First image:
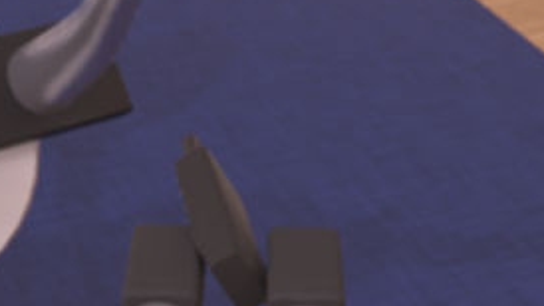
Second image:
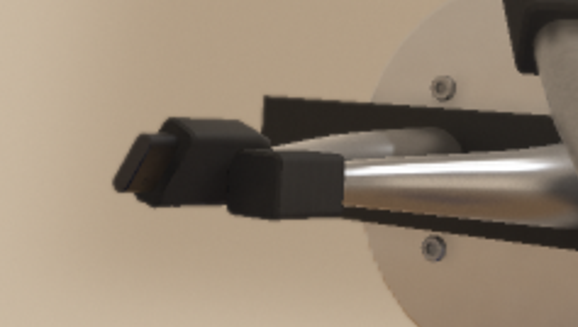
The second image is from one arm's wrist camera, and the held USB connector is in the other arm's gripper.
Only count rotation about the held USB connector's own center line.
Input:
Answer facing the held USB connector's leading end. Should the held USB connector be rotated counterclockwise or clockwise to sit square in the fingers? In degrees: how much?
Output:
counterclockwise, 29°
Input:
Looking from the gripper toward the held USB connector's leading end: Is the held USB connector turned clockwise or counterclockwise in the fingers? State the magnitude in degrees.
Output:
counterclockwise, 29°
